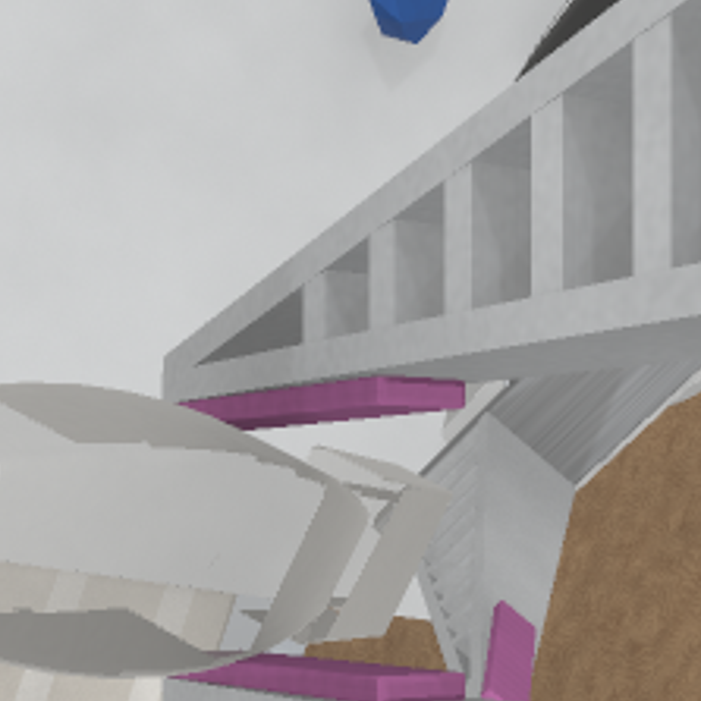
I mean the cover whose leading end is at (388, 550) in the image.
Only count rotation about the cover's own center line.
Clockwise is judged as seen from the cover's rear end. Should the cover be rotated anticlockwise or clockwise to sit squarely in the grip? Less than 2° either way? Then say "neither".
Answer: anticlockwise
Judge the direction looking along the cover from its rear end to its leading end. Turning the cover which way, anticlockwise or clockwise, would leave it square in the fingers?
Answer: anticlockwise
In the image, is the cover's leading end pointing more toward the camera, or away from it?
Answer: away
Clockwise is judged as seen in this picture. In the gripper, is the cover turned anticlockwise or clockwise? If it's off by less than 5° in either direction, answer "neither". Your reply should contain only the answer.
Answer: clockwise
